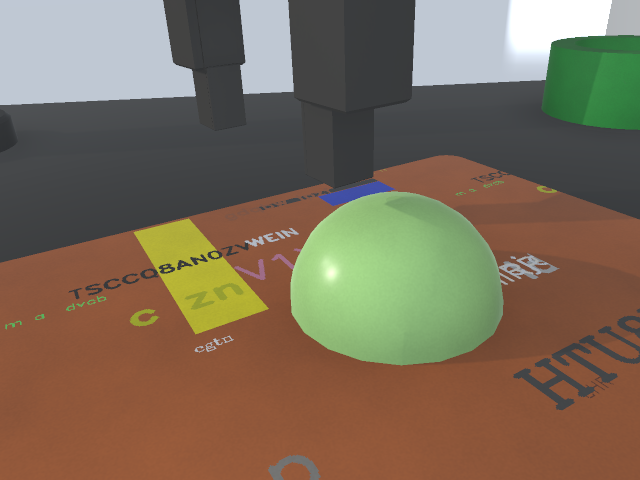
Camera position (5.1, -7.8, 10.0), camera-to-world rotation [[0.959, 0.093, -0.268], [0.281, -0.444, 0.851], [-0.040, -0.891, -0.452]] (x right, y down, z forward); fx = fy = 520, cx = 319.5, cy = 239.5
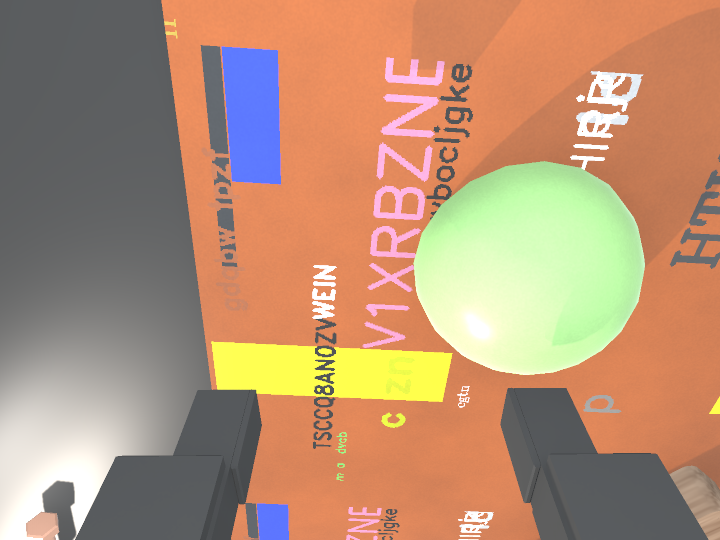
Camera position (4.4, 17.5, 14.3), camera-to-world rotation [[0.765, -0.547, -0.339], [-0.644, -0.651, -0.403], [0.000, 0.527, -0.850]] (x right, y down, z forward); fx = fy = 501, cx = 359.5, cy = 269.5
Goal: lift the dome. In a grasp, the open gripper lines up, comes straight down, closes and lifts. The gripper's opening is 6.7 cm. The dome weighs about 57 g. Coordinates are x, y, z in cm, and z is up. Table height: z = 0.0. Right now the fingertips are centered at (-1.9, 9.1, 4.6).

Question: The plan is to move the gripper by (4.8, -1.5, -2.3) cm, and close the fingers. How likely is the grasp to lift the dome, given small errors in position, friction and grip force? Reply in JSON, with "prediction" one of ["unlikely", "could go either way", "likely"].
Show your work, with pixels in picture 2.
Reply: Open fingertips: (424, 299) and (653, 298)
Their height above the table: 2.3 cm
Way in: clear.
The fingers overlap it by 1.3 cm from their tips.
They meet a corner or a slope.
That's too steep for friction to hold.
Answer: {"prediction": "unlikely"}
